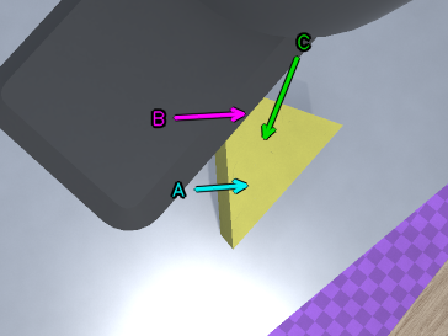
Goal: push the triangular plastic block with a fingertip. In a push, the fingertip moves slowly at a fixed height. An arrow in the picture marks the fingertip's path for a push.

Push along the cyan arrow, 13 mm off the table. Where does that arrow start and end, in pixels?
From [196, 189] to [244, 185]

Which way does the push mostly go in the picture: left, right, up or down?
right

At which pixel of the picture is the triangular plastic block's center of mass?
[256, 151]

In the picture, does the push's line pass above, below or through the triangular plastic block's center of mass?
Below it

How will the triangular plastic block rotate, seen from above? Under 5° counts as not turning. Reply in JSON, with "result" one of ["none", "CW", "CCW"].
{"result": "CCW"}
